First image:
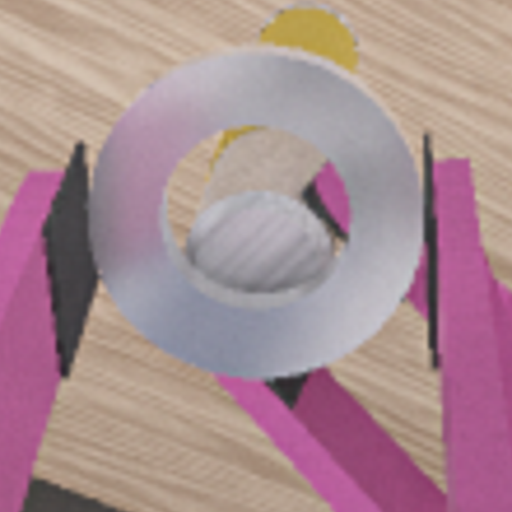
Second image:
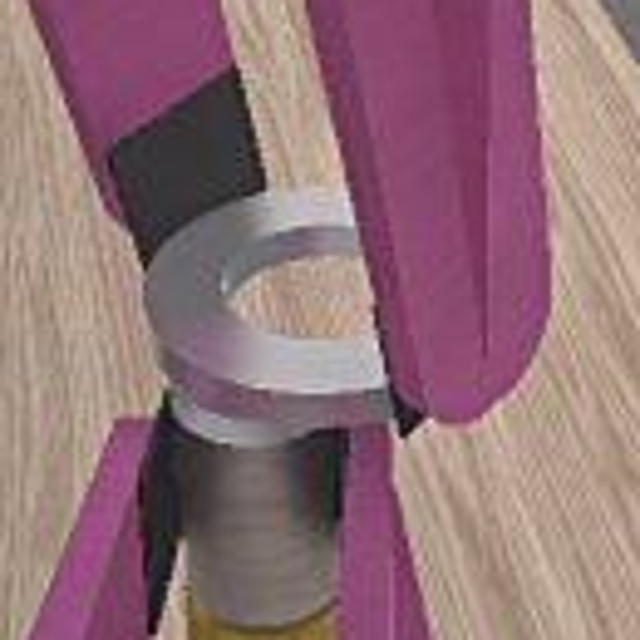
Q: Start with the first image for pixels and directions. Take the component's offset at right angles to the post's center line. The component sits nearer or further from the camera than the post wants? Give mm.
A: Nearer, 10.9 mm.
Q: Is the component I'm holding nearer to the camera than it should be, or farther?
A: It's nearer than it should be.
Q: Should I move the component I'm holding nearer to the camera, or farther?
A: I should move it farther.
